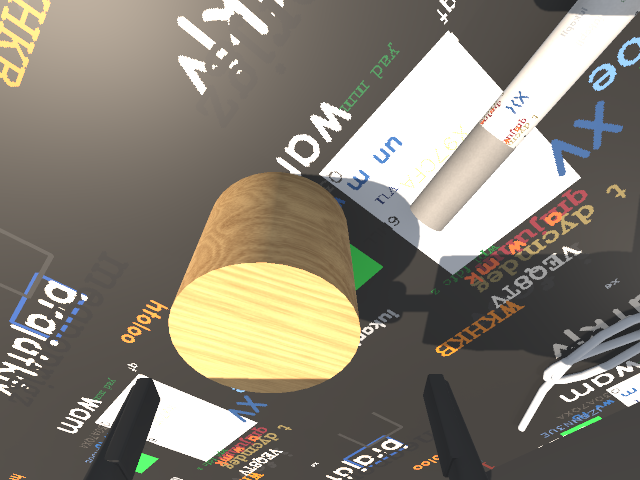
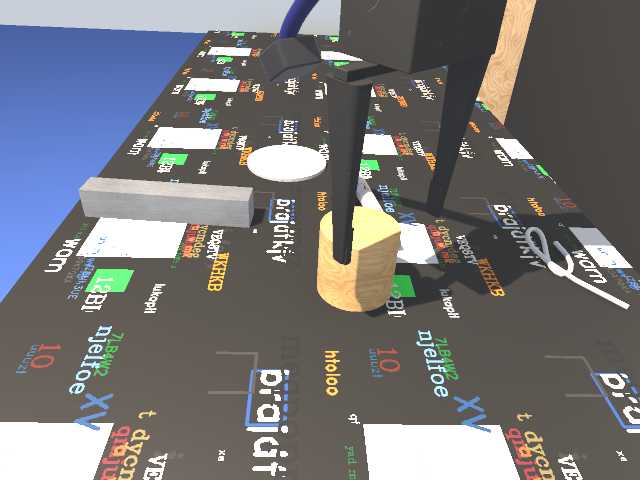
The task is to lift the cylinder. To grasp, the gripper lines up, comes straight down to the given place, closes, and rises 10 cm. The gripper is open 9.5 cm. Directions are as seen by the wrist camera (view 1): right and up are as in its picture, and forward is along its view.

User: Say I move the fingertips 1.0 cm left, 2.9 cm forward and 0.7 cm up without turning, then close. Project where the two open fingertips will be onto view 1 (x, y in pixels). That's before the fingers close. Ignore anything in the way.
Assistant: [161, 346] and [383, 343]

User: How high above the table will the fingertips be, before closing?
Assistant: 3.3 cm

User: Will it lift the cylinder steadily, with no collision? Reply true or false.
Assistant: false

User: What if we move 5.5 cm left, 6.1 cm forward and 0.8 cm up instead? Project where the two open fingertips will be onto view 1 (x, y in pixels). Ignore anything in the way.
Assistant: [99, 328] and [285, 325]

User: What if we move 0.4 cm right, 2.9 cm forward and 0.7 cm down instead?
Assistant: [195, 380] and [416, 377]
